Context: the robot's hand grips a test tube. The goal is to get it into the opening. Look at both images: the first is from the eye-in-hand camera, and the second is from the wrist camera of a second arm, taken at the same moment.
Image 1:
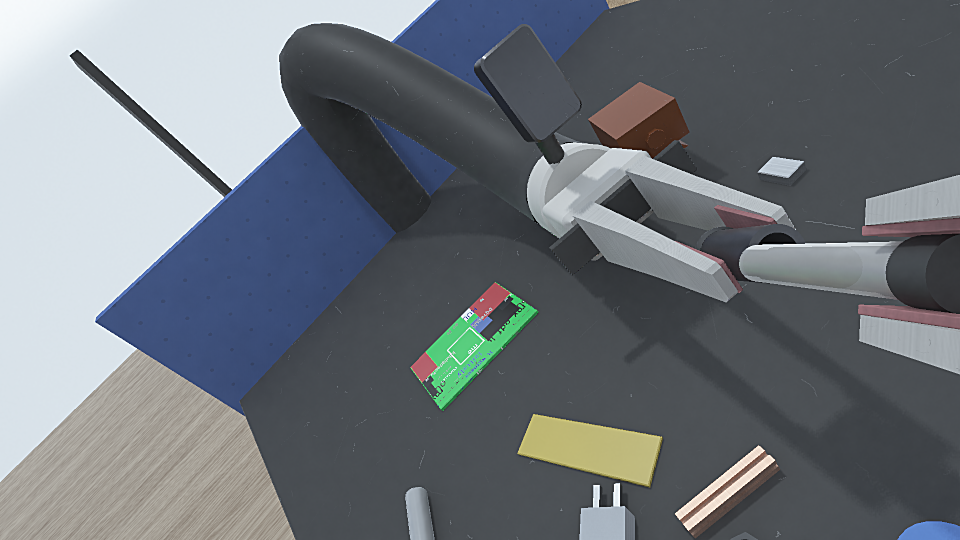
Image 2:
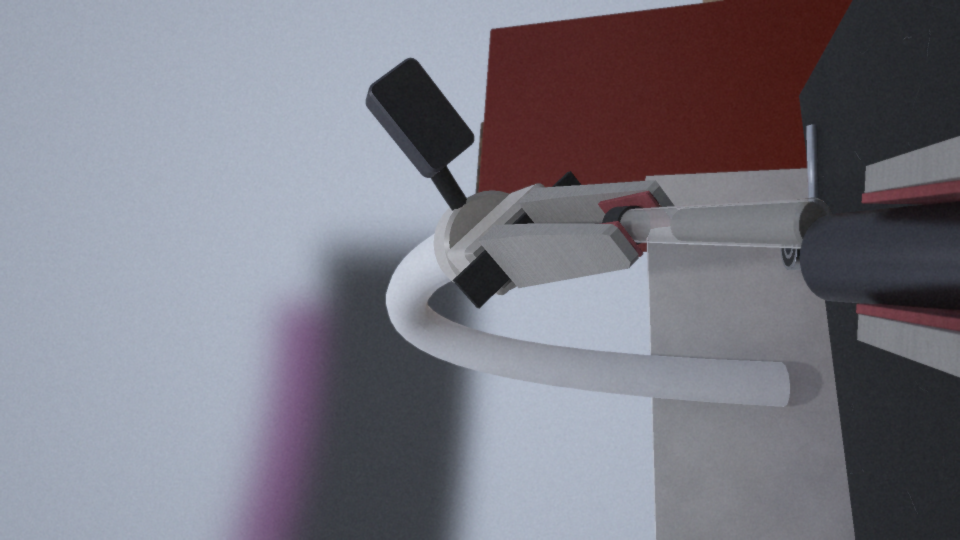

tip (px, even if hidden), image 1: (756, 263)
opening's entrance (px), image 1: (777, 253)
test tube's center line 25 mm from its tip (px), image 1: (793, 265)
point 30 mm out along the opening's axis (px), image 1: (833, 253)
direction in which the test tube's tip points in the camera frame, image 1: [0.07, -0.04, 1.00]
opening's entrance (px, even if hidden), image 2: (833, 257)
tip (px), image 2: (816, 223)
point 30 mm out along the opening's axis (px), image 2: (742, 259)
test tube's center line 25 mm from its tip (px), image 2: (738, 224)
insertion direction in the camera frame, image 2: [0.28, 0.01, -0.96]
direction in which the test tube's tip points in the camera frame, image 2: [0.32, 0.07, -0.94]
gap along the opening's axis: 2.3 mm
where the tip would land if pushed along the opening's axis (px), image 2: (824, 222)
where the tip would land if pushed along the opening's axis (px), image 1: (753, 263)
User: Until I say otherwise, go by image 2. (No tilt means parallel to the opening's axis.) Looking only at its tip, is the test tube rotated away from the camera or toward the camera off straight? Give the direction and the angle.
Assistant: Away from the camera, 2°
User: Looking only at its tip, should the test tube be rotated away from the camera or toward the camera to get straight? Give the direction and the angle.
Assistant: Toward the camera, 2°
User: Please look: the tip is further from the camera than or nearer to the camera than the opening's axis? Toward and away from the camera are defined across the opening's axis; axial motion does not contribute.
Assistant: nearer
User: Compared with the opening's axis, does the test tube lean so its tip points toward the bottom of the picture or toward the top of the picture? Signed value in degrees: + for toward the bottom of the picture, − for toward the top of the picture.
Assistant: 4
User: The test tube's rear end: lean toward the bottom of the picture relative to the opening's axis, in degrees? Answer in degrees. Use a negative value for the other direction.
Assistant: -4
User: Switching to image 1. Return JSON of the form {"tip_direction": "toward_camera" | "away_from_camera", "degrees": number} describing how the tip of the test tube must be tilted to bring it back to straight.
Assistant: {"tip_direction": "toward_camera", "degrees": 4}
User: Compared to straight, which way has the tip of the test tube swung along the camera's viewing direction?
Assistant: Away from the camera
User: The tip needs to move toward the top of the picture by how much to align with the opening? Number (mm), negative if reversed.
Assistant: 3.3
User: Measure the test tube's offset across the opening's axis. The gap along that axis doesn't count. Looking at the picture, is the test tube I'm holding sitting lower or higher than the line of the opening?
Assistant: lower
